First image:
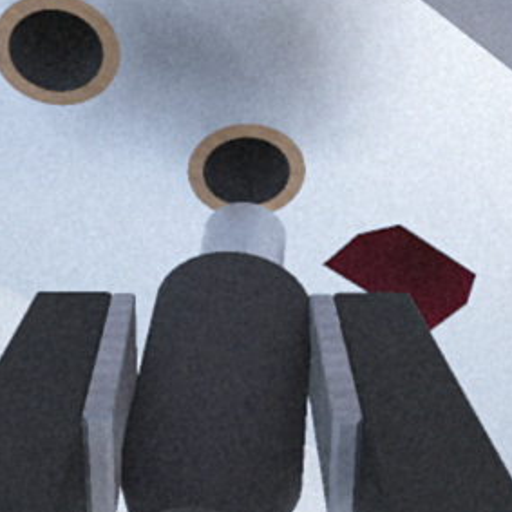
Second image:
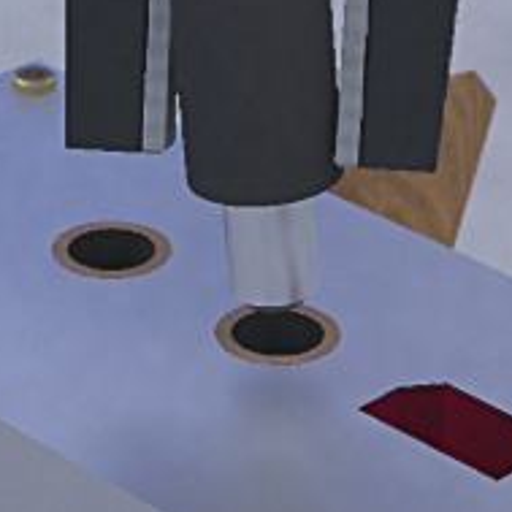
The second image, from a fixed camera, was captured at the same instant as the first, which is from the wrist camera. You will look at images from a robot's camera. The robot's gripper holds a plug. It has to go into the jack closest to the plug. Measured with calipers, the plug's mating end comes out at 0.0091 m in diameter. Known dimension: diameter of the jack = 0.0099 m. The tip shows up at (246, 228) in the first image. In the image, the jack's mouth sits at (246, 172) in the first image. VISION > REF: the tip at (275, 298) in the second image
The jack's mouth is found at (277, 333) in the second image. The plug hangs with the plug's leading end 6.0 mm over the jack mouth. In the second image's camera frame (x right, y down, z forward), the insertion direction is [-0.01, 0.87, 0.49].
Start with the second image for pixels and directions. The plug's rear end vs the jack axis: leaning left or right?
Left

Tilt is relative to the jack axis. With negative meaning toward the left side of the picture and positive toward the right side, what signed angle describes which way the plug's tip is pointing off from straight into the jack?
+5.7°

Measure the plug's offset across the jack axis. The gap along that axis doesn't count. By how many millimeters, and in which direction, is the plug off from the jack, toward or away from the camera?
3.2 mm toward the camera

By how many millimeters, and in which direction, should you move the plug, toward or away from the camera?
3.2 mm away from the camera

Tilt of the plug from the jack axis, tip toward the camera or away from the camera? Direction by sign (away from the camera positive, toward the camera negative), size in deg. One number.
-3.4

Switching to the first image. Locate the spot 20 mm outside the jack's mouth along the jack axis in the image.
(249, 295)

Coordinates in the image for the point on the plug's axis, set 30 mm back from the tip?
(215, 432)

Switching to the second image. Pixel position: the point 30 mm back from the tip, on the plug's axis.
(252, 26)

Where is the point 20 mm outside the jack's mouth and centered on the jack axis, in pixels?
(282, 163)

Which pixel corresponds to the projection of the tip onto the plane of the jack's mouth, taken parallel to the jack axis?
(273, 348)

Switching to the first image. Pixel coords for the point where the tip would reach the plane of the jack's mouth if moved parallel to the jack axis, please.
(245, 194)

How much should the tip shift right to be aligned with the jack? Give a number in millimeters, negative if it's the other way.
+0.2
